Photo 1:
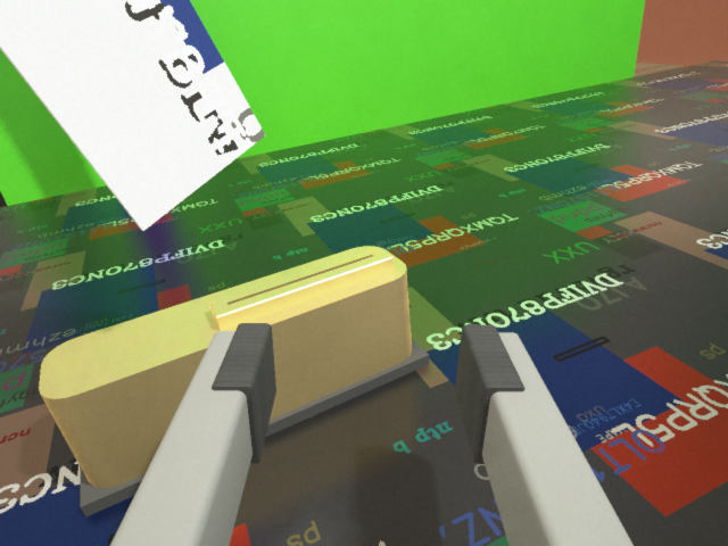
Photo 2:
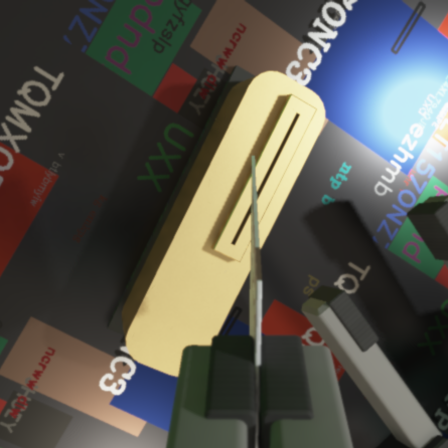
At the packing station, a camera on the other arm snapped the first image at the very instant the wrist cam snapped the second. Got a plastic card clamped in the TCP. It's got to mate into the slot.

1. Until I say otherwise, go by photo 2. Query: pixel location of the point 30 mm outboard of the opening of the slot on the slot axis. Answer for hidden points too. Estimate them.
(289, 184)
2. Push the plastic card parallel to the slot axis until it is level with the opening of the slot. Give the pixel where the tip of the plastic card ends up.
(226, 224)
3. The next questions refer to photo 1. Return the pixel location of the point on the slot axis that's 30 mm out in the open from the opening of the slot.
(289, 196)
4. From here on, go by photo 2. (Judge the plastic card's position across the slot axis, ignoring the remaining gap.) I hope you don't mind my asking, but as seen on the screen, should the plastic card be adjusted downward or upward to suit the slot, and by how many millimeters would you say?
Upward, 16.5 mm
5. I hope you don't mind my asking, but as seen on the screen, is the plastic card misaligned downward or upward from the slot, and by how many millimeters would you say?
Downward, 16.5 mm
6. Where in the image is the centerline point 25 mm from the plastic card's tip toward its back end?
(252, 273)
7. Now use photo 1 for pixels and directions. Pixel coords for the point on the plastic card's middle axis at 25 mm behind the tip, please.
(160, 101)
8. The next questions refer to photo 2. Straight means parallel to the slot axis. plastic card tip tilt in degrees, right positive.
13.1
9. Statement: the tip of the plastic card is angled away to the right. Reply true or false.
true
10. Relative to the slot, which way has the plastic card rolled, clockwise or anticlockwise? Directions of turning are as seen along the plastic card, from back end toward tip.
anticlockwise
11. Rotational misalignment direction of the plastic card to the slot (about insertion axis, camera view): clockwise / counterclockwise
counterclockwise
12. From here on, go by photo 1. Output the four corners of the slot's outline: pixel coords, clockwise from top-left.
(228, 302), (370, 254), (373, 256), (229, 304)
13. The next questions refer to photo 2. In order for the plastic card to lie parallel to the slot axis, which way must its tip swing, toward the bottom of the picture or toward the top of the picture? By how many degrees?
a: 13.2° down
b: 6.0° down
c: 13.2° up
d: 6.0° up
a
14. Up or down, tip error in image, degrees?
Up 13.2°
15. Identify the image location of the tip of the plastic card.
(252, 240)
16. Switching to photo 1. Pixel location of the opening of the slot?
(304, 278)
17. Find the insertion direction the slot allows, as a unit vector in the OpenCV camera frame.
[0.10, 0.87, 0.48]
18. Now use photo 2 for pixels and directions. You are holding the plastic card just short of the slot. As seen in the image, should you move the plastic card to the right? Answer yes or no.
Yes
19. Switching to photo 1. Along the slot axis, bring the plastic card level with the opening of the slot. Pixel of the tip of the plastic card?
(239, 290)
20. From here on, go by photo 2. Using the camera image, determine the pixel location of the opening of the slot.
(265, 179)
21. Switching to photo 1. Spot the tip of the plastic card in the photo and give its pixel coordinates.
(210, 178)
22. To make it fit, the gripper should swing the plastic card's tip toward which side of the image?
Left
